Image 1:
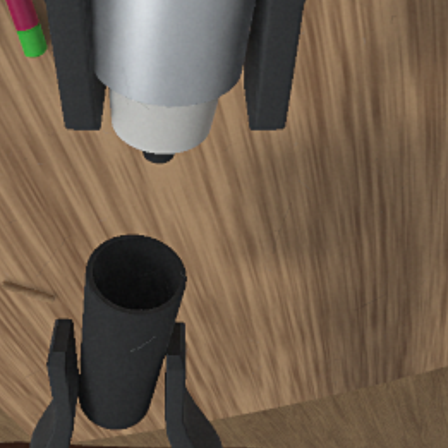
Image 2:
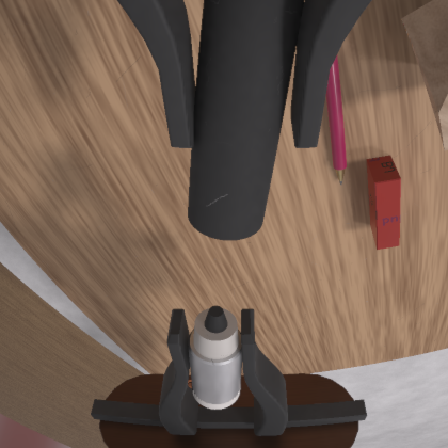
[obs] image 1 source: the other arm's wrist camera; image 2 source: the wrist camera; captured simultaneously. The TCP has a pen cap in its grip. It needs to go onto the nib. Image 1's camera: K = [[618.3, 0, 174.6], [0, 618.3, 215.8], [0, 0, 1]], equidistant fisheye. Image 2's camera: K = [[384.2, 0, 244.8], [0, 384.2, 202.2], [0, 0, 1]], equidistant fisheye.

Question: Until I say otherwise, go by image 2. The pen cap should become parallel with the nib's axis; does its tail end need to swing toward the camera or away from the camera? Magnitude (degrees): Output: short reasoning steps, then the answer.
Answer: Leading end at (225, 216)
30 mm back along its center line: (241, 88)
If it were straight, that would be at (230, 86)
The difference has a component of 0.9 px toward the camera
At about 1.56 px/mm, that's 0.9 / 1.56 = 0.6 mm
Its tail end leans asin(0.6 / 30) = 1° that way, so its leading end points away from the camera
Final answer: Away, 1 deg

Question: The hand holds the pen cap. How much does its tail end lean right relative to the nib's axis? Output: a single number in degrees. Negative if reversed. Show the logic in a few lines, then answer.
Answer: Leading end at (225, 216)
30 mm back along its center line: (241, 88)
If it were straight, that would be at (230, 86)
The difference has a component of 11.4 px right
At about 5.38 px/mm, that's 11.4 / 5.38 = 2.1 mm
Its tail end leans asin(2.1 / 30) = 4° that way, so its leading end points left
Final answer: 4

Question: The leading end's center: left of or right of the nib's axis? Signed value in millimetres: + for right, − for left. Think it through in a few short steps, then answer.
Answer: Leading end at (225, 216), nib at (216, 311)
Gap along the axis ≈ 30.2 mm
Pushed straight on, it lands at (223, 304)
Its miss has a component of 6.9 px right
Scale that way ≈ 3.66 px/mm
Offset = 6.9 / 3.66 = 1.9 mm
Final answer: 1.9

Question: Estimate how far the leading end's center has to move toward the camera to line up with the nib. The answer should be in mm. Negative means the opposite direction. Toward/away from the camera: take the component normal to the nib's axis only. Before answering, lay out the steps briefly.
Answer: Image 2: leading end at (225, 216), nib at (216, 311)
Image 1: leading end at (136, 272), nib at (158, 152)
Let g be the gap along the axis, d the offset away from image 2's camera, and s the offset to the right in image 2
s ≈ 1.9 mm
In image 2 it looks 21.1 mm out along the axis: 0.64 g + 0.77 d - 0.01 s = 21.1
In image 1 it looks 20.2 mm out along the axis: 0.72 g - 0.69 d = 20.2
Solving: g = 30.2 mm, d = 2.3 mm
Final answer: 2.3
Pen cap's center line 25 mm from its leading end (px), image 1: (123, 345)
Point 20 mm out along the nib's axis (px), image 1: (150, 248)
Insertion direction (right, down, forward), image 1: [0.08, -0.64, -0.76]
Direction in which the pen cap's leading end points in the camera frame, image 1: [0.15, -0.65, -0.74]
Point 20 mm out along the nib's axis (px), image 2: (216, 257)
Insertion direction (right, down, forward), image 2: [-0.06, 0.83, 0.56]
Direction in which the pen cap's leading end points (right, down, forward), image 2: [-0.13, 0.81, 0.57]
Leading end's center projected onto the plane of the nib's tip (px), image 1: (144, 138)
